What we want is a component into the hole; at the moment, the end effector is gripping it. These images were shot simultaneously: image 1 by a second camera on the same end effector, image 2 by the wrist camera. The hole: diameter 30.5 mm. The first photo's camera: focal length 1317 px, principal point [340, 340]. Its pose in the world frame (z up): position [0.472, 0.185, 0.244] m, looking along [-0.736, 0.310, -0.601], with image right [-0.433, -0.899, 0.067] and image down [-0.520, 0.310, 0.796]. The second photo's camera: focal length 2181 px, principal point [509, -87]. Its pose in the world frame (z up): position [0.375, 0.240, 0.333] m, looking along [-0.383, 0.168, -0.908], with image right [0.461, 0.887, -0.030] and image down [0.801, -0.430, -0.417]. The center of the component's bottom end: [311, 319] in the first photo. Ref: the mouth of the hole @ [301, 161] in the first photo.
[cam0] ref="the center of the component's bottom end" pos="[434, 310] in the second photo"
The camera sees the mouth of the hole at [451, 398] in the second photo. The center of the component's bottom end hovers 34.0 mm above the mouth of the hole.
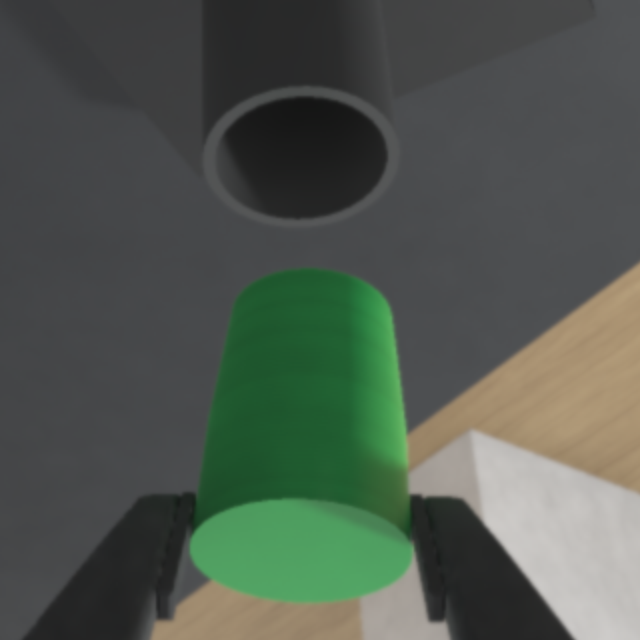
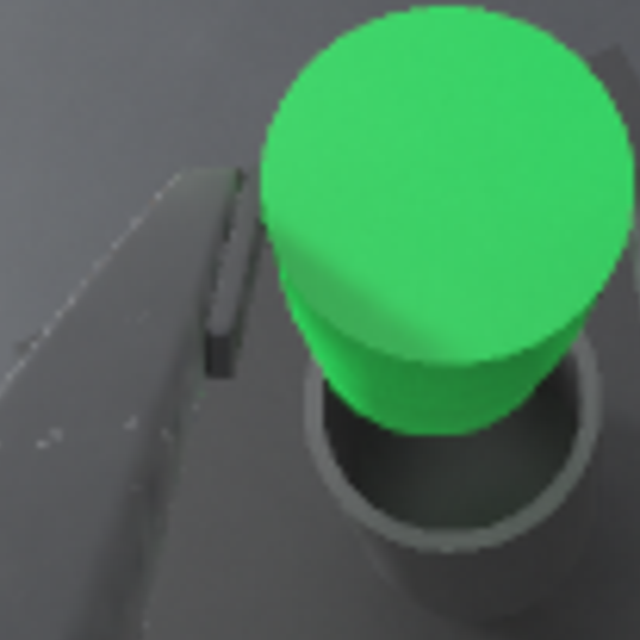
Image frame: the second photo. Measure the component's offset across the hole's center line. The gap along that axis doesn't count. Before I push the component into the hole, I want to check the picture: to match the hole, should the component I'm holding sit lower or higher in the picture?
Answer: lower

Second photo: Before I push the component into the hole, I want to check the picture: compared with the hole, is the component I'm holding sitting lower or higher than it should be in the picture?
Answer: higher
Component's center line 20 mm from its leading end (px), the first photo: [307, 423]
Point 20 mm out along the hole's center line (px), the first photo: [307, 246]
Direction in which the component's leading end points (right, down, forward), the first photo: [0.02, -0.80, 0.59]
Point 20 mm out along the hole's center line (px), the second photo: [442, 358]
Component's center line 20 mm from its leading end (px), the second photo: [440, 253]
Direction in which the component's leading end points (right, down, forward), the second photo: [-0.06, 0.43, 0.90]
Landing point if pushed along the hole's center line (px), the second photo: [452, 383]
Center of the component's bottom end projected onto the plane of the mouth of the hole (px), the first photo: [301, 167]
